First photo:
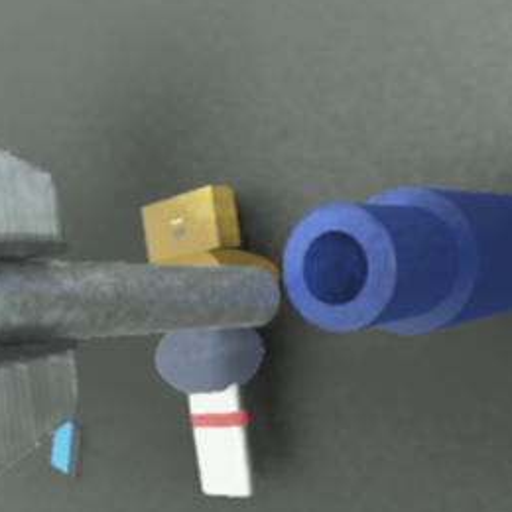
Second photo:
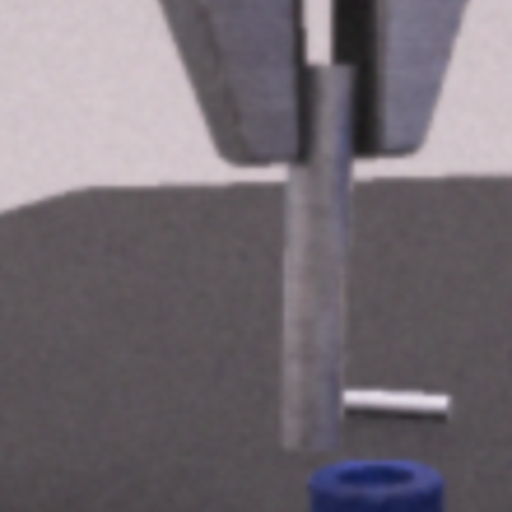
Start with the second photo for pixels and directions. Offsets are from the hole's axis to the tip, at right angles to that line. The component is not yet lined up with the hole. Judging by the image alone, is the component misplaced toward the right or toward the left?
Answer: Toward the left

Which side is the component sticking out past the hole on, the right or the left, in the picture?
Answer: left

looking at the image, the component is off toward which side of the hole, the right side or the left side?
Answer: the left side

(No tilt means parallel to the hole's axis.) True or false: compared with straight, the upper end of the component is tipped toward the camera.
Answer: False

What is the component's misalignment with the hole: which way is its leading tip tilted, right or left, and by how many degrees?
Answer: Left, 3 degrees

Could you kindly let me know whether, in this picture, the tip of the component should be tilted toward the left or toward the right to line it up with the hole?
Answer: The tip should be tilted toward the right.

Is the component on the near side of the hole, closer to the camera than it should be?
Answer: No
